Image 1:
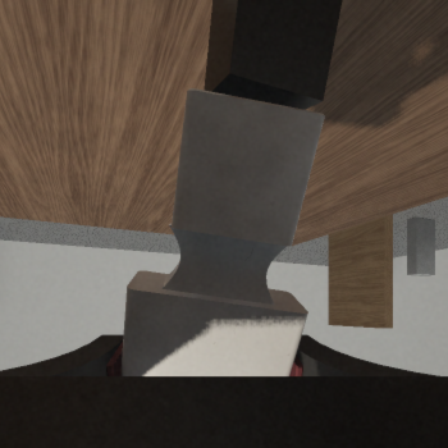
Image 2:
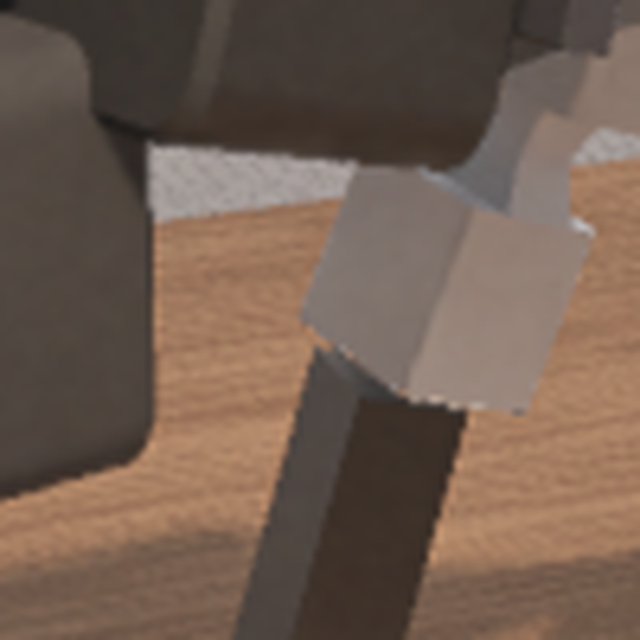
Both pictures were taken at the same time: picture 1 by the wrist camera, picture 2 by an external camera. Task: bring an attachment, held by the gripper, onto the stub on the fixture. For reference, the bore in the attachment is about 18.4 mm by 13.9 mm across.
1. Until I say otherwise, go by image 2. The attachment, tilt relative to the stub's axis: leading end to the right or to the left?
Left
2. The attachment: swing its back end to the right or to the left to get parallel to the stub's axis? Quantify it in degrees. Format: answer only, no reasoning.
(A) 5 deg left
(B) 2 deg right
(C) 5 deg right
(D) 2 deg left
A
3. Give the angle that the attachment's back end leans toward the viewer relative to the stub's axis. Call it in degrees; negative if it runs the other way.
-1
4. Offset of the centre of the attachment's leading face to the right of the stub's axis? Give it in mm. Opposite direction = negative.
2
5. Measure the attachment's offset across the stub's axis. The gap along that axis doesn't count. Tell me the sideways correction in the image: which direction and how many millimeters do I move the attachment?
Left, 2 mm
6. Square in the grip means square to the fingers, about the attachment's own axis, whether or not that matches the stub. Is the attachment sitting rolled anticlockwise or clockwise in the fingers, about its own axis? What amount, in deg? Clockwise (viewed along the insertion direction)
Clockwise, 1 deg
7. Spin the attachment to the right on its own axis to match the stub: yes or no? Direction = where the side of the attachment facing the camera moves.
No
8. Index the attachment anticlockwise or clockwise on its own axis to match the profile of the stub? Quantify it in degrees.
Clockwise, 17 deg
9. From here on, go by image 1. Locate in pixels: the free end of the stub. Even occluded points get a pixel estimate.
[259, 100]
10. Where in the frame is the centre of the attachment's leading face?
[249, 114]
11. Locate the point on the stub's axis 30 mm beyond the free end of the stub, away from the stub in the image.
[236, 269]
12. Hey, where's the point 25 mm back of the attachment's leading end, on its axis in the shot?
[224, 251]
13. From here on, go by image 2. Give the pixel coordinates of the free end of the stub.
[391, 380]
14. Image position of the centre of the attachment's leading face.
[410, 367]
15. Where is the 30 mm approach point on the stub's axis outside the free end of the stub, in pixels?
[467, 110]
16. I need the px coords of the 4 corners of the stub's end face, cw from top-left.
[314, 346], [421, 363], [469, 414], [358, 397]
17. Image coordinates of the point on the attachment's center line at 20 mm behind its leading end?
[477, 192]
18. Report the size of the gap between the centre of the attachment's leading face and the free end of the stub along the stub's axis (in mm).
2 mm
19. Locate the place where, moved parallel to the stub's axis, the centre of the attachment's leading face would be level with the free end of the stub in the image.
[405, 385]
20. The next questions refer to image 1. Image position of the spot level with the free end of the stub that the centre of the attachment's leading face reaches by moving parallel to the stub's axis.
[251, 101]
